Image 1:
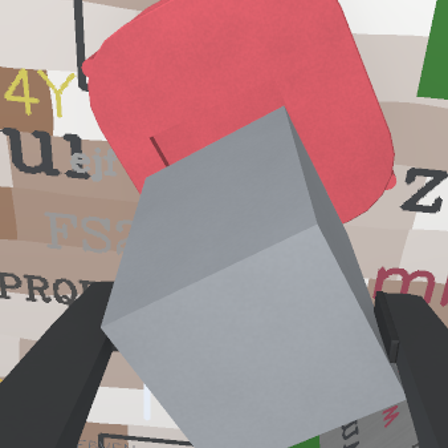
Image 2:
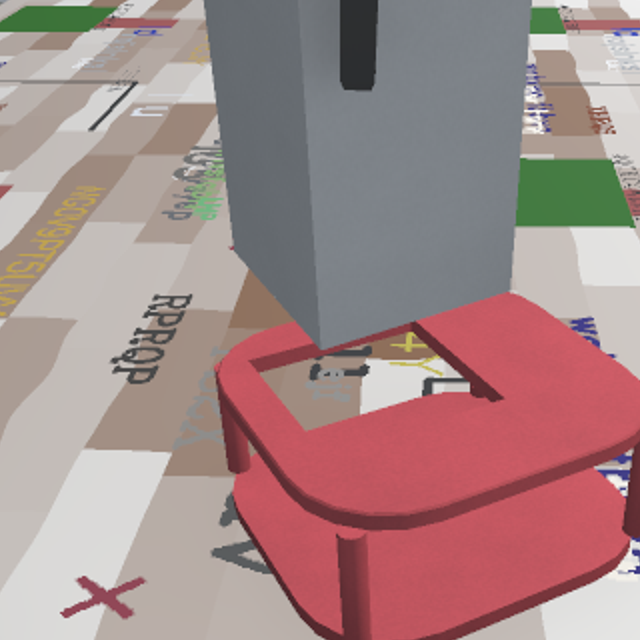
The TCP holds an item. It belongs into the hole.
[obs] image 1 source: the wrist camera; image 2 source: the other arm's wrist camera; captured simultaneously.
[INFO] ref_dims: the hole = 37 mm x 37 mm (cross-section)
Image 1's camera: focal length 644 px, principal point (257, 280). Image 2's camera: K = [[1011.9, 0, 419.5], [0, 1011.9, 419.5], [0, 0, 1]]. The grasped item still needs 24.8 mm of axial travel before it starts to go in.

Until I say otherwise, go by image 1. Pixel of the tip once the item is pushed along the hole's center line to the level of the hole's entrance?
(254, 169)
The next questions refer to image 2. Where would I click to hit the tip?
(368, 270)
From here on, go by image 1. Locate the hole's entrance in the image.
(241, 169)
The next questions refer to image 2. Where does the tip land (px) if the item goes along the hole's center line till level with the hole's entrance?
(372, 389)
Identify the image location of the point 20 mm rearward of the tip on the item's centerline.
(365, 164)
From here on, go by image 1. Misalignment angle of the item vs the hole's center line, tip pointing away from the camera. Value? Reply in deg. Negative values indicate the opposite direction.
1.2
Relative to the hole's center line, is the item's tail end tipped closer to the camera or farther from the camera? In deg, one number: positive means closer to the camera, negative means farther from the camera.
1.2
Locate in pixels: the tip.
(249, 207)
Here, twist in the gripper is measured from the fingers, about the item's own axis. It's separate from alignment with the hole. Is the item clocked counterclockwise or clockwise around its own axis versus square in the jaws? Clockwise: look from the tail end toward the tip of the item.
counterclockwise
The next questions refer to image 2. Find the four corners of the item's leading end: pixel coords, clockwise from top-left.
(234, 251), (406, 206), (510, 291), (321, 350)
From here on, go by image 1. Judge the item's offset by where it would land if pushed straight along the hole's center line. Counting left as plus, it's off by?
-3.7 mm
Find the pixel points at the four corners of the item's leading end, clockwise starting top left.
(145, 178), (284, 105), (347, 234), (220, 294)
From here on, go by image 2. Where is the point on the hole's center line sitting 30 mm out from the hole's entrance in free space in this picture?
(367, 234)
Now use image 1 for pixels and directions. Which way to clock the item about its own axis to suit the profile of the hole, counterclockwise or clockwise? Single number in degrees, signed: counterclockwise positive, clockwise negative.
-1.3
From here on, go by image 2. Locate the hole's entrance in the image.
(372, 379)
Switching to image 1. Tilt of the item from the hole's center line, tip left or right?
left
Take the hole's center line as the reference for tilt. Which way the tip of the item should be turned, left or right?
It should be turned to the right.
